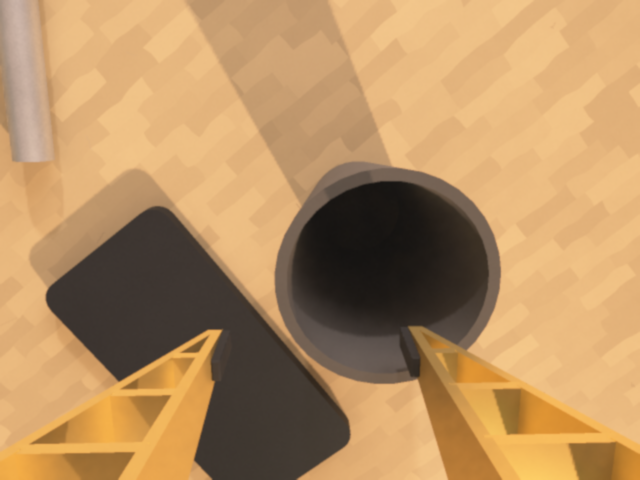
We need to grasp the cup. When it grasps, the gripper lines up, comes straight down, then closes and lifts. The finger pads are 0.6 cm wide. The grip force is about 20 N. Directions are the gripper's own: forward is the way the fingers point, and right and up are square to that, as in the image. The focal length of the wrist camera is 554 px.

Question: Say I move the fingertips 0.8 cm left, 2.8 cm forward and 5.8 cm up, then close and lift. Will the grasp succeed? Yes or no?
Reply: No
